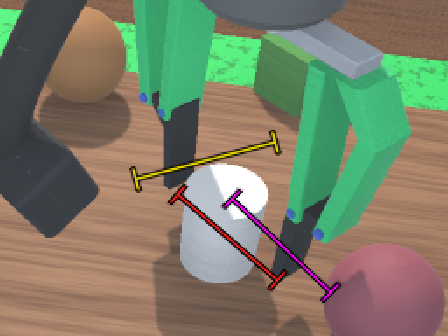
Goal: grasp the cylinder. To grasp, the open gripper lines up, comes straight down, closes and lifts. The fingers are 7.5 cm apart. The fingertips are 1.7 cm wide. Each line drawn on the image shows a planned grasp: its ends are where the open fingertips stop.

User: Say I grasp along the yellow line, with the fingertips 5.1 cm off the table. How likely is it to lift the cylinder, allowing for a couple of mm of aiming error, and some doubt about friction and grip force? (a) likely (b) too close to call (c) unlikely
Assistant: c
